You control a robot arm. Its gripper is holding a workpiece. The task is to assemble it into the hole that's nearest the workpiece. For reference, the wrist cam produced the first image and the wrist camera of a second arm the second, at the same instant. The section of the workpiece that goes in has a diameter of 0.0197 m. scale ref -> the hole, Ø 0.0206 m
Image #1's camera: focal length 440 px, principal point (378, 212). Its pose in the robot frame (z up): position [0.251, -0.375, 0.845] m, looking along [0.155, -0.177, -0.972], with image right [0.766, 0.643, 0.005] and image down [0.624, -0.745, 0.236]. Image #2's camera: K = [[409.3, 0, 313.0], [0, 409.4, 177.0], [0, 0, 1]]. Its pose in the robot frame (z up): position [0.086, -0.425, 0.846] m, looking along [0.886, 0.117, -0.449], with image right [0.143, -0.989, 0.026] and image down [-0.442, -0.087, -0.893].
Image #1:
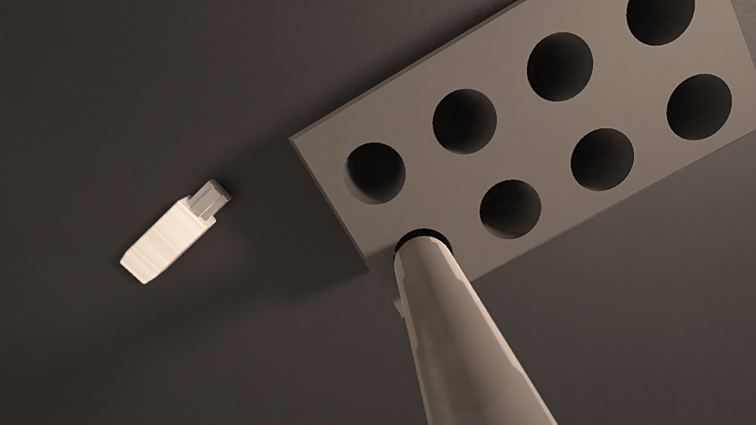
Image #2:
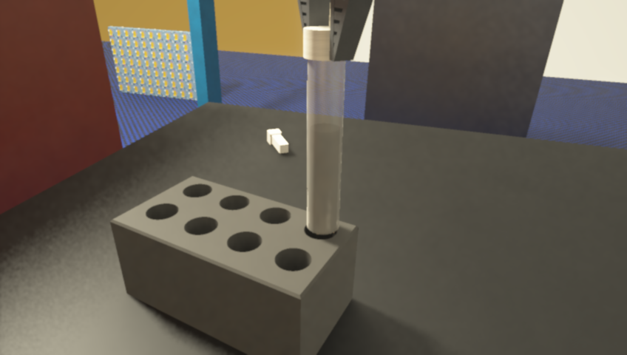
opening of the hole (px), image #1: (423, 257)
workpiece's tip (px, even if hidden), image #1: (422, 263)
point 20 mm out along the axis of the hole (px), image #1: (430, 279)
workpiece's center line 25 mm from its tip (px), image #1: (435, 294)
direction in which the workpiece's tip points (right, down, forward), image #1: [-0.04, -0.24, 0.97]
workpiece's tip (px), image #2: (322, 227)
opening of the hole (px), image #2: (320, 230)
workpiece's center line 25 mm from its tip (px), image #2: (323, 190)
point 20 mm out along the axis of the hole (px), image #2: (321, 202)
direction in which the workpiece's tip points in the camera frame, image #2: [-0.01, 0.91, 0.42]
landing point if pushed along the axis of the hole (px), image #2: (322, 229)
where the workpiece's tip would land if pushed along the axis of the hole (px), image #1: (422, 261)

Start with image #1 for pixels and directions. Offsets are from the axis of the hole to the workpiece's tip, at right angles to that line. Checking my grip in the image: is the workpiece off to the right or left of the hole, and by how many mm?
Left, 0.7 mm

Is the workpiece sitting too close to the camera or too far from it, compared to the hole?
Too far

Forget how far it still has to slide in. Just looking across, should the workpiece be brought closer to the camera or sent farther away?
closer

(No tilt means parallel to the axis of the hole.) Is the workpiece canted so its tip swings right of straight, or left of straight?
Left

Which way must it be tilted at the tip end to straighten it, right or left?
right

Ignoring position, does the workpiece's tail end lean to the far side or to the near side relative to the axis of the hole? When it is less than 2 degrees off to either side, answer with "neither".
neither
